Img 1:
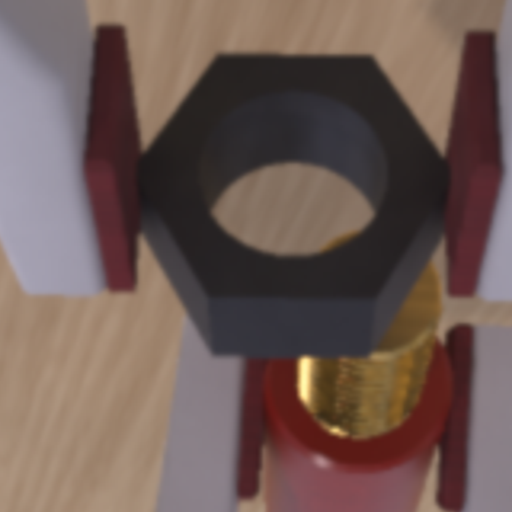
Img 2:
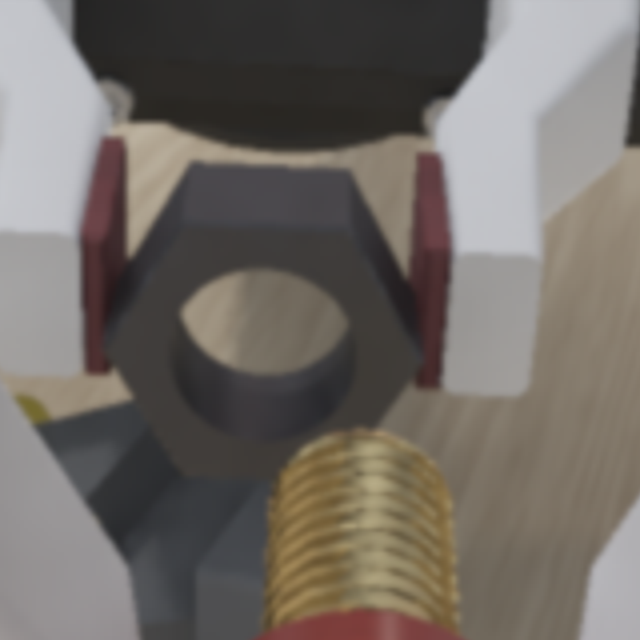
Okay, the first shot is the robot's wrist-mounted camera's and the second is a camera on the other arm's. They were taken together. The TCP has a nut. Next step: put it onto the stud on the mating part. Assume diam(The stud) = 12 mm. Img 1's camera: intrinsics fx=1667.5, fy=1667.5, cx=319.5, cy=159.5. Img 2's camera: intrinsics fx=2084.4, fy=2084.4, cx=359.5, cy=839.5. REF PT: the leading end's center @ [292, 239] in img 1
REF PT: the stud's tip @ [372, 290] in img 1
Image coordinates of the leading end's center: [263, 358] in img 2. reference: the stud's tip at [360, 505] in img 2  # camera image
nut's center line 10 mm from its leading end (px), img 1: [293, 172]
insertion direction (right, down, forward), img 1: [-0.03, 0.44, 0.90]
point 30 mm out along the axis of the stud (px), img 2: [360, 278]
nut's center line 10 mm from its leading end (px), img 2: [266, 294]
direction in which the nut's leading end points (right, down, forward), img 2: [0.01, 0.64, -0.77]
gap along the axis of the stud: 14.5 mm
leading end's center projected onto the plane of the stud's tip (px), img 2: [255, 476]
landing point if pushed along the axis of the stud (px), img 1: [290, 310]
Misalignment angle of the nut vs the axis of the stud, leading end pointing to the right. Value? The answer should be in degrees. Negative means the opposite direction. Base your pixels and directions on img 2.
1
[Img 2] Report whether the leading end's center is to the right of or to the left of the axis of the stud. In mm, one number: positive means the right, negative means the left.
-6.7
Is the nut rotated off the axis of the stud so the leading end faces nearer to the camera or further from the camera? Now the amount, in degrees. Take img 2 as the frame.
4° nearer
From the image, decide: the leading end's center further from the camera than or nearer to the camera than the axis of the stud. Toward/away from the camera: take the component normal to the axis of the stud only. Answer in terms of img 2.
nearer
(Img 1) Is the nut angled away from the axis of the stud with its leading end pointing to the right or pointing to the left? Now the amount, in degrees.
1° right
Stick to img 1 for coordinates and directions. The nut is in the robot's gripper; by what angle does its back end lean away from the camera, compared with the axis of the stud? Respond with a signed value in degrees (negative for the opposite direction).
3
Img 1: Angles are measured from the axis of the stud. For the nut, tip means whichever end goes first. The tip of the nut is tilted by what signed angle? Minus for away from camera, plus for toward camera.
+3°
